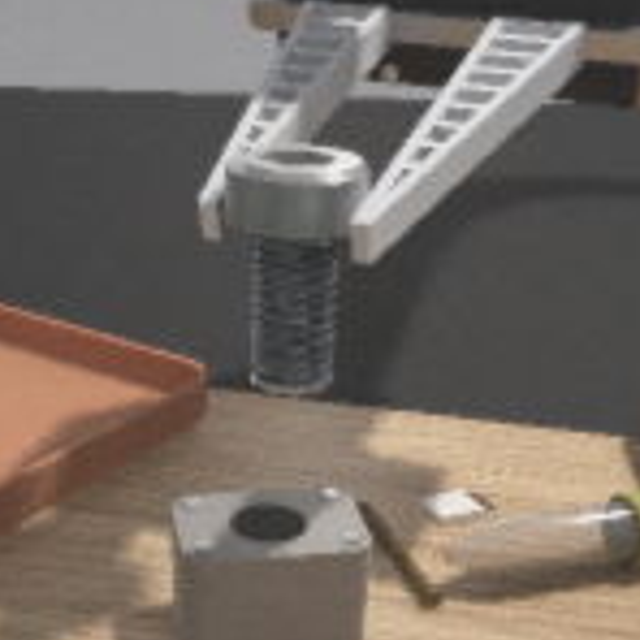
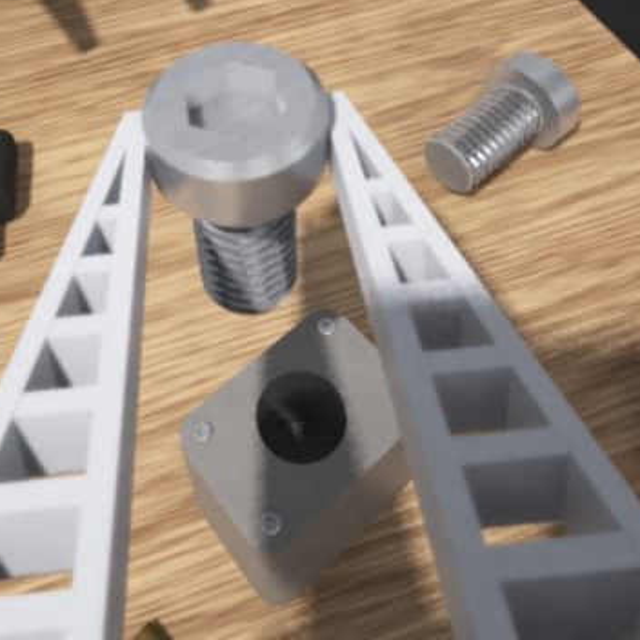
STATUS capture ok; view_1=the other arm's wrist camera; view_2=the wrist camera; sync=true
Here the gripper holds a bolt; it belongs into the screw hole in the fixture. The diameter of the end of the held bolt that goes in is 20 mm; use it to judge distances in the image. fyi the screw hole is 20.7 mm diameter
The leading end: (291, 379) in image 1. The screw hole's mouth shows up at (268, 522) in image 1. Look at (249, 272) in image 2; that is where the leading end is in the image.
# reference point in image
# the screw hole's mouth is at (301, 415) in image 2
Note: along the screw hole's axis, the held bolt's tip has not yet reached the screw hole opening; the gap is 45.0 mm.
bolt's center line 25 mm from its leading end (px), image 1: (294, 275)
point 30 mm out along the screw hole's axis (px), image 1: (272, 418)
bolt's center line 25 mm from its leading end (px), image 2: (242, 194)
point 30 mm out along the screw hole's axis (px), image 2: (296, 346)
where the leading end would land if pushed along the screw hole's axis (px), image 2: (263, 382)
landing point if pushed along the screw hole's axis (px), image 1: (283, 544)
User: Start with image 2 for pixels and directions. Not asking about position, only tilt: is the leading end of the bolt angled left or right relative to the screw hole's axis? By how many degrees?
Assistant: left, 1°
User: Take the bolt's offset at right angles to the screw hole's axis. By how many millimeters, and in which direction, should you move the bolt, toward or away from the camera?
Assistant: 8.3 mm toward the camera
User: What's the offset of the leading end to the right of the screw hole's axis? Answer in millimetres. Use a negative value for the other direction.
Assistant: -8.0
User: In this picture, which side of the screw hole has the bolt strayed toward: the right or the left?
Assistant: It has strayed toward the left.
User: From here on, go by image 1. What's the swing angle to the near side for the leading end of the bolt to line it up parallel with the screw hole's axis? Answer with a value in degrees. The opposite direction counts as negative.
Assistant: -1
